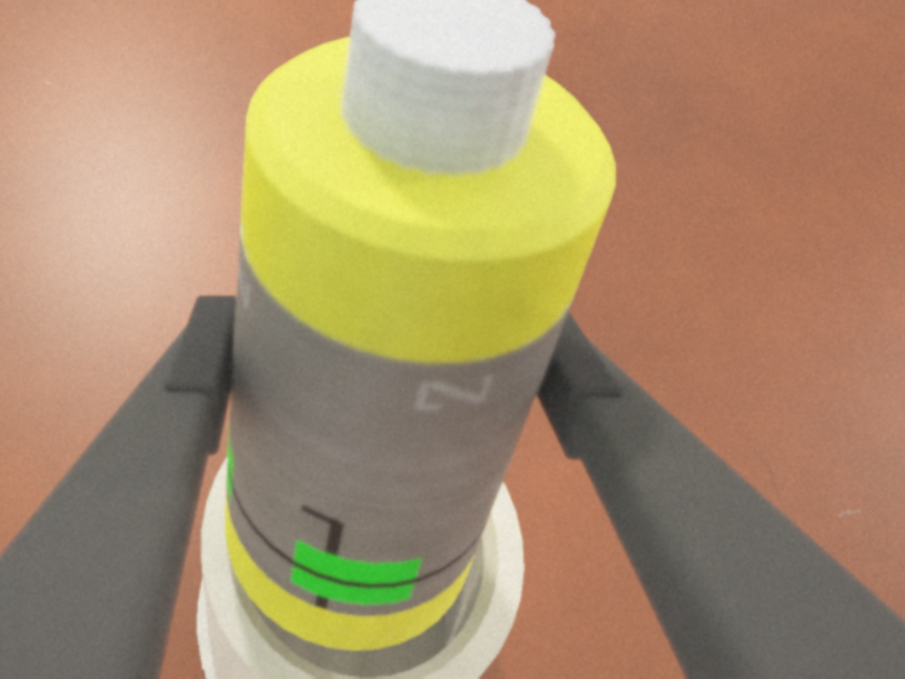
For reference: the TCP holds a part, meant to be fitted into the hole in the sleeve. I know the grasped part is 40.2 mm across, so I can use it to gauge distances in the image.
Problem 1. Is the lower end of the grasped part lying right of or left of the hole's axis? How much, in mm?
Left, 2.9 mm
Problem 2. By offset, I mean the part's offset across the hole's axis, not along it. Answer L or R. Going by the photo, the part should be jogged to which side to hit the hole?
R
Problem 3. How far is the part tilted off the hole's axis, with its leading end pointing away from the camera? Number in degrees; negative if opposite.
-10
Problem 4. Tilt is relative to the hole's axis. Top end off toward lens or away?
away
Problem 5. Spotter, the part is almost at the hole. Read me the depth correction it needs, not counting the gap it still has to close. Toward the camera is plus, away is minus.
-1.0 mm
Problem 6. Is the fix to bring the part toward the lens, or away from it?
Away from the lens, 1.0 mm.
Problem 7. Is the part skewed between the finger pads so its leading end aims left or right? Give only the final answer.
Left
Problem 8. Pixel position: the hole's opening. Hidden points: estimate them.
(363, 534)
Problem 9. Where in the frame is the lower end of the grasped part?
(347, 527)
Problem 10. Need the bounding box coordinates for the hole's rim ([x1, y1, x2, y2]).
[240, 419, 486, 673]
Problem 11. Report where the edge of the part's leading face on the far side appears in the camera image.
(371, 438)
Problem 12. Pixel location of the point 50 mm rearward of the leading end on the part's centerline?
(391, 318)
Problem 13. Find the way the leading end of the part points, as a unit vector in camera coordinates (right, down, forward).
[-0.10, 0.79, 0.60]
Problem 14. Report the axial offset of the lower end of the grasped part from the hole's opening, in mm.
3.3 mm
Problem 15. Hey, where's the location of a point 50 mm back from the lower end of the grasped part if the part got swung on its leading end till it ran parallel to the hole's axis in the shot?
(383, 374)
